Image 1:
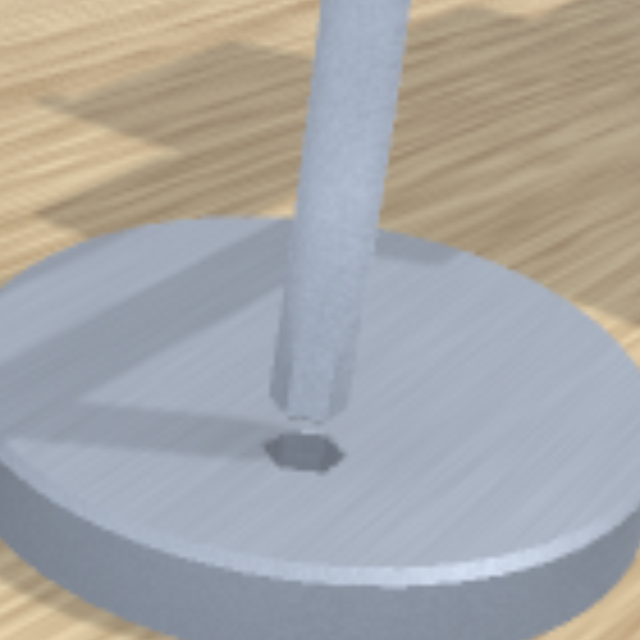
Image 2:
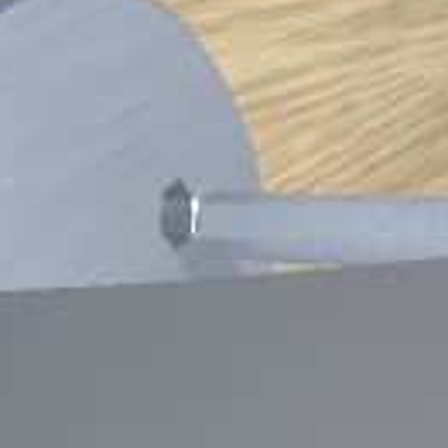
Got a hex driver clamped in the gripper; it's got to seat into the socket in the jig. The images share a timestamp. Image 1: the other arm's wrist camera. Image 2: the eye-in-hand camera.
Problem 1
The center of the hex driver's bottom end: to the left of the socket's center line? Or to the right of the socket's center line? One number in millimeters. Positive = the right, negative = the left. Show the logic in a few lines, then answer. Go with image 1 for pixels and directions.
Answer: Tip at (307, 405), socket at (303, 449)
Gap along the axis ≈ 5.7 mm
Pushed straight in, it lands at (302, 444)
Its miss has a component of 1.9 px to the left
Scale that way ≈ 7.91 px/mm
Offset = 1.9 / 7.91 = 0.2 mm
So: -0.2
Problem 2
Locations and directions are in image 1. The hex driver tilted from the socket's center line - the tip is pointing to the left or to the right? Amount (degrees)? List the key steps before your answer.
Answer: Tip at (307, 405)
50 mm back along its center line: (363, 21)
If it were straight, that would be at (347, 20)
The difference has a component of 16.3 px to the right
At about 8.97 px/mm, that's 16.3 / 8.97 = 1.8 mm
Its back end leans asin(1.8 / 50) = 2° that way, so its tip points to the left
So: left, 2°
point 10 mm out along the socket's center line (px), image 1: (312, 380)
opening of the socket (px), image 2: (178, 214)
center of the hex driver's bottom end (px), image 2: (208, 224)
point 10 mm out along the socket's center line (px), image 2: (235, 218)
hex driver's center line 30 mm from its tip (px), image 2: (391, 232)
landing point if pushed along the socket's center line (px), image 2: (176, 221)
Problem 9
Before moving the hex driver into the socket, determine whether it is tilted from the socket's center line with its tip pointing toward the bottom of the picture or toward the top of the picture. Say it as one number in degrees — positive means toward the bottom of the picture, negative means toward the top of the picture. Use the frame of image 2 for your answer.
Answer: +1
